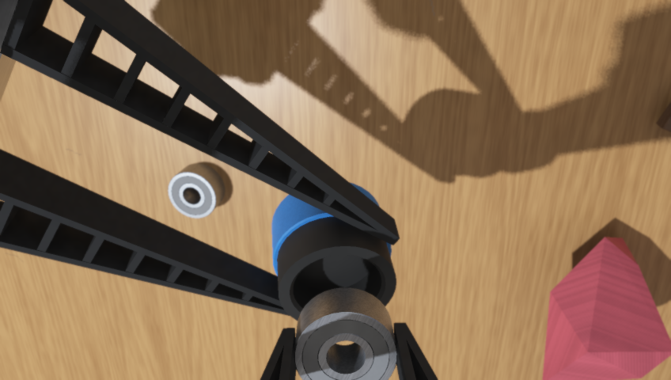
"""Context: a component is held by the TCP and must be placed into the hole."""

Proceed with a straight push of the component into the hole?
No. Tilt the component's back end 4° to the right and 19° further from the camera, pivoting on its leading end. Then slide it straight in.
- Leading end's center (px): (344, 329)
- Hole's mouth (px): (338, 289)
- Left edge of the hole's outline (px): (293, 297)
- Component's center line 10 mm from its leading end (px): (345, 349)
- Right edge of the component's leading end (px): (391, 323)
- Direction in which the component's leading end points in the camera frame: [-0.01, -0.32, 0.95]
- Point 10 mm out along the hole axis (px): (341, 313)
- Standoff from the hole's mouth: 16.4 mm
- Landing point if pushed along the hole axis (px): (338, 290)
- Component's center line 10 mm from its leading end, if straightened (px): (348, 357)
